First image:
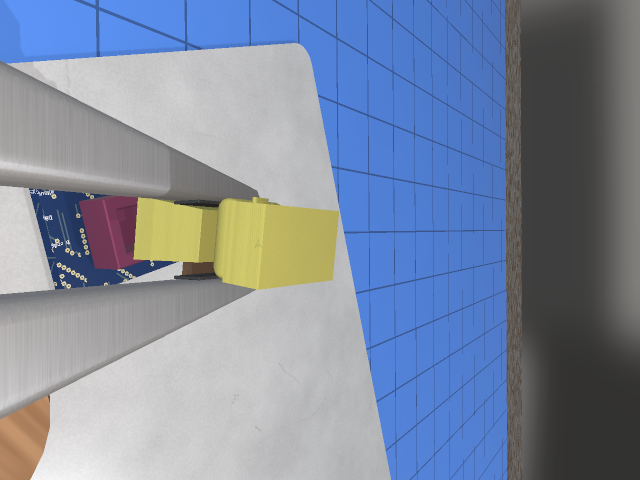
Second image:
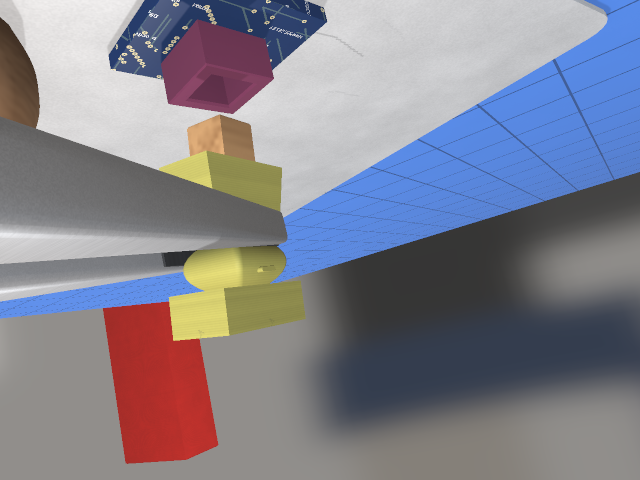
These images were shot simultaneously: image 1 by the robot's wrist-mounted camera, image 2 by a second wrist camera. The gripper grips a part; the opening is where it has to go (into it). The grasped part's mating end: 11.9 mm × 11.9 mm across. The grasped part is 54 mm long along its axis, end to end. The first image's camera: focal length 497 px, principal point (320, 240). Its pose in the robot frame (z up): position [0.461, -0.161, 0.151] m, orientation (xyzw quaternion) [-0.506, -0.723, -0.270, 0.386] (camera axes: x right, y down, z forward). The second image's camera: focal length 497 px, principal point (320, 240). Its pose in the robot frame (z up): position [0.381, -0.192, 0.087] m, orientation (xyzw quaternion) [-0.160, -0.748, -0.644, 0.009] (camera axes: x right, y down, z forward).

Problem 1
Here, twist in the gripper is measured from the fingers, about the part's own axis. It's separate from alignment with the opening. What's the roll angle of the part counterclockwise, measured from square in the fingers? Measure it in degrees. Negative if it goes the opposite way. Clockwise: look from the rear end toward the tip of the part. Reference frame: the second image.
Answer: 0

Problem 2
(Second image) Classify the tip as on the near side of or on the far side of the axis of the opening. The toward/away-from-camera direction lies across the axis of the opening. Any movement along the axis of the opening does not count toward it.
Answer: near side

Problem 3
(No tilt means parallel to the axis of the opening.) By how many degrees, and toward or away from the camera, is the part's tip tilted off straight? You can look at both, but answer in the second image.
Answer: 5 degrees, toward the camera.

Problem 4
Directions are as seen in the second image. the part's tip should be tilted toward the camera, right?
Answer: no

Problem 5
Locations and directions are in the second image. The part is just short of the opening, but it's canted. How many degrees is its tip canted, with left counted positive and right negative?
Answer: -4°

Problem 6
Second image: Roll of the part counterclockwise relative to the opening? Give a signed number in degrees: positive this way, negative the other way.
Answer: -15

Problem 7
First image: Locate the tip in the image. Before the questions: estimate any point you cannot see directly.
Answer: (153, 224)

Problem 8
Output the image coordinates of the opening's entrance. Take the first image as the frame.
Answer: (141, 226)

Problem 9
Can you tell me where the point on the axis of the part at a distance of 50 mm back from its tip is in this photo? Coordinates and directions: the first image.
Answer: (288, 244)

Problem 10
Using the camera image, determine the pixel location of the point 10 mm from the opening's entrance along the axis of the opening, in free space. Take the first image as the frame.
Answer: (162, 226)

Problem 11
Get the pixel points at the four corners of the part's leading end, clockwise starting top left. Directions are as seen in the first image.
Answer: (138, 204), (169, 206), (167, 243), (135, 243)

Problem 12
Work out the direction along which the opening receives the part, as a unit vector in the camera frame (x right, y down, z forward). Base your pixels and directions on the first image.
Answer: [-0.83, 0.00, 0.56]

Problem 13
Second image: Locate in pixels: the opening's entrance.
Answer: (221, 92)

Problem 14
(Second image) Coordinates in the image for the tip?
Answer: (219, 125)

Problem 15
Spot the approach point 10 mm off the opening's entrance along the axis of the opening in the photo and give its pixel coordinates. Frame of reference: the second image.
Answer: (227, 125)

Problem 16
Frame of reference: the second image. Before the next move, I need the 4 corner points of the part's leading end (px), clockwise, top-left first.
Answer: (188, 127), (219, 114), (249, 123), (218, 135)

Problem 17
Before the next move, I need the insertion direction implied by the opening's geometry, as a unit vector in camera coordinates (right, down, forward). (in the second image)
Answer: [-0.22, -0.96, 0.17]

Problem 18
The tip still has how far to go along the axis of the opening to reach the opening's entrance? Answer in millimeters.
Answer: 11 mm

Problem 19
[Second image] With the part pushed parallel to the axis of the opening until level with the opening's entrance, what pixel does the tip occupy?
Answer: (211, 87)

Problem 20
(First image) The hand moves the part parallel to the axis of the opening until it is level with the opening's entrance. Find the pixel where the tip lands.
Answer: (129, 225)

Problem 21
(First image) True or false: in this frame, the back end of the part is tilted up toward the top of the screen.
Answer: False
